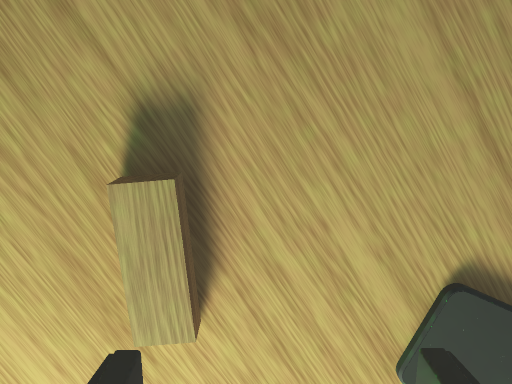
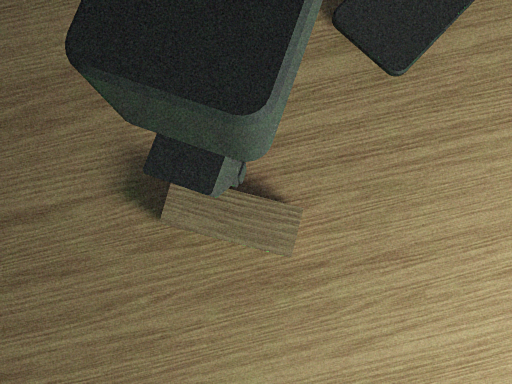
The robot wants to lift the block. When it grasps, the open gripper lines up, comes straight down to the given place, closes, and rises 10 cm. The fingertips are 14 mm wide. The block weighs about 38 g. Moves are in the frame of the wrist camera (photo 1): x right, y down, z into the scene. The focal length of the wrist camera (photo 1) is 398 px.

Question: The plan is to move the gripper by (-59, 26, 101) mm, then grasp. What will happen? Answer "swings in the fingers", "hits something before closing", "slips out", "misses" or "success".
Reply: success

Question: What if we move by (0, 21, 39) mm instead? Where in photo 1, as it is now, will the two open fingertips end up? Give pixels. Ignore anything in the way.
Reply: (170, 382) and (377, 381)

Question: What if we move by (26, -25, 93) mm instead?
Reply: (239, 247) and (394, 247)
